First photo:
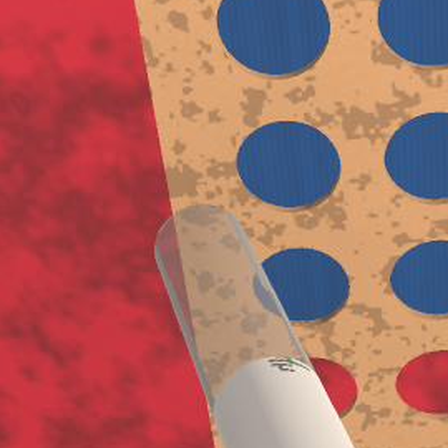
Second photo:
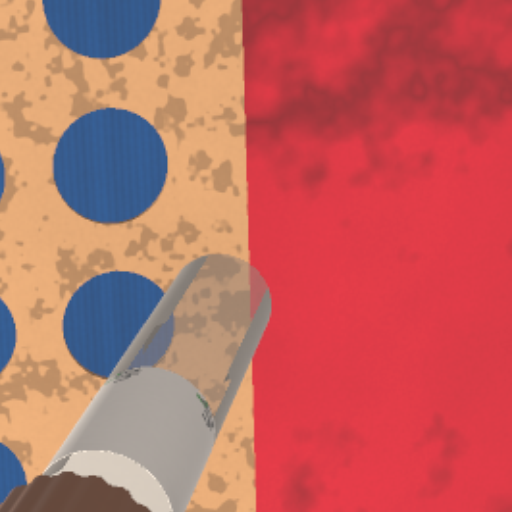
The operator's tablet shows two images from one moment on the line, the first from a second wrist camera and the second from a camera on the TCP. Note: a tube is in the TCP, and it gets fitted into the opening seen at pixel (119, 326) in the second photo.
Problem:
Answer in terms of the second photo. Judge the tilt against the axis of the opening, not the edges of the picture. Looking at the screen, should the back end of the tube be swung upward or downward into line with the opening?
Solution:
upward
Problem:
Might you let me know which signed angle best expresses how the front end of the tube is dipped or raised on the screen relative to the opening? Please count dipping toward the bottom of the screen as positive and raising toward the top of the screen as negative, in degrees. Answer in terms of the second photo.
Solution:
-7°
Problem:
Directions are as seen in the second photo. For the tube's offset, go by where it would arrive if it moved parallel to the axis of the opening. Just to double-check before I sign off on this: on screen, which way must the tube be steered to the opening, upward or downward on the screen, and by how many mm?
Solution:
Downward, 6 mm
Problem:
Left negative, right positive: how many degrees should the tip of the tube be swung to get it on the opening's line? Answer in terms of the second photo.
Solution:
-16°
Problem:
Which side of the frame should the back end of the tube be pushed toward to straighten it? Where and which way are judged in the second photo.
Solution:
Right
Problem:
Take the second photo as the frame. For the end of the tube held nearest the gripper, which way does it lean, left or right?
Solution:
left
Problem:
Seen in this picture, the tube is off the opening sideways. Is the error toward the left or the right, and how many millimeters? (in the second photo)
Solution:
Toward the right, 13 mm
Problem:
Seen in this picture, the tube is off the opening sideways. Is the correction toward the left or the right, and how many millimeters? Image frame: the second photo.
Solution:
Toward the left, 13 mm
